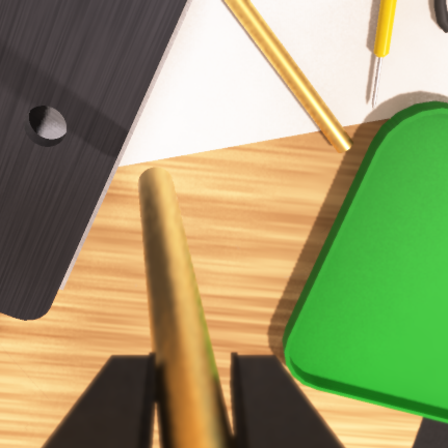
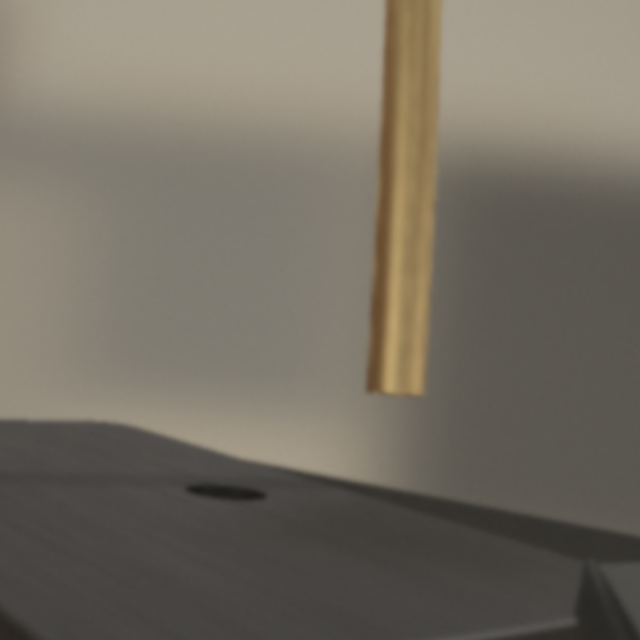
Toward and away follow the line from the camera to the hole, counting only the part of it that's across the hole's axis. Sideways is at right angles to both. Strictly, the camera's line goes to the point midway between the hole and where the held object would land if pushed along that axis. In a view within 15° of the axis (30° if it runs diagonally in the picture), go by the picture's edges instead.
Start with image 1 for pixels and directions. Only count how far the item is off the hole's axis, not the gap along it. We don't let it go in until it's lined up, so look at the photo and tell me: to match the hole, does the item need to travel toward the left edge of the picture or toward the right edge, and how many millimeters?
Toward the left edge, 31 mm
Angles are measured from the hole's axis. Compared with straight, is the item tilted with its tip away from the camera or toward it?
It's tilted with its tip away from the camera.
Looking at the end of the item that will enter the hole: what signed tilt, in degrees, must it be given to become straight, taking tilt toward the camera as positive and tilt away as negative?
6°
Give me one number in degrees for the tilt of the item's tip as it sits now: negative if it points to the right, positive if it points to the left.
+4°
